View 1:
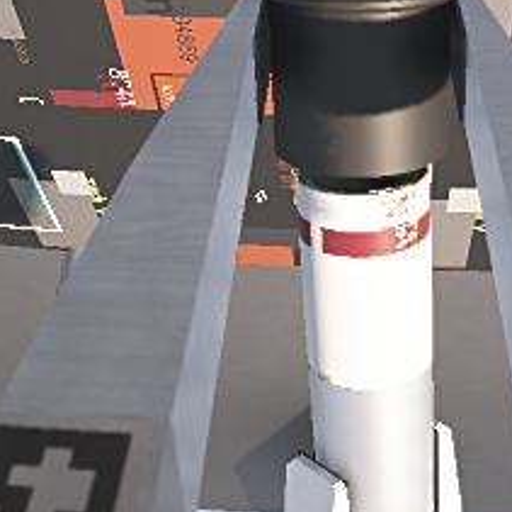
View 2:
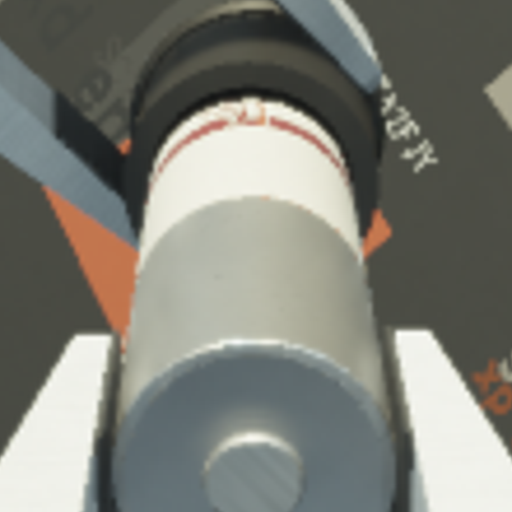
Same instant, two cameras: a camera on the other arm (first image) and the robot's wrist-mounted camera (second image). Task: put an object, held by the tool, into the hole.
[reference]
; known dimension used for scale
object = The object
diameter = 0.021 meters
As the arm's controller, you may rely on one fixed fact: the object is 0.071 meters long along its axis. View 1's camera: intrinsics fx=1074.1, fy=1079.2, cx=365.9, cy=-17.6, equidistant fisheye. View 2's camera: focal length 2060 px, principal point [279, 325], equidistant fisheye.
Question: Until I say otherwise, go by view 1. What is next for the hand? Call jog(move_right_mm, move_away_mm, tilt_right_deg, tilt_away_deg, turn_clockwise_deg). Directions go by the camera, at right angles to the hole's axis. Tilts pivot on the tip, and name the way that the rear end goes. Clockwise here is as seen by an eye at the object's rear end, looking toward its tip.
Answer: jog(0.0, 0.0, -2, -1, 0)
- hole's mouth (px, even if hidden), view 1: [361, 145]
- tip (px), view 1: [362, 168]
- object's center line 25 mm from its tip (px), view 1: [367, 307]
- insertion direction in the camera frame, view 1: [-0.01, -0.98, -0.19]
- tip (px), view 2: [250, 197]
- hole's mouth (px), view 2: [250, 186]
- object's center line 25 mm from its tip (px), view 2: [251, 275]
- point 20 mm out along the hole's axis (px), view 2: [244, 245]
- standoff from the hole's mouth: 3.9 mm
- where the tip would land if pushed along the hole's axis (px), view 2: [251, 186]
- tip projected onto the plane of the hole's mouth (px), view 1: [361, 144]
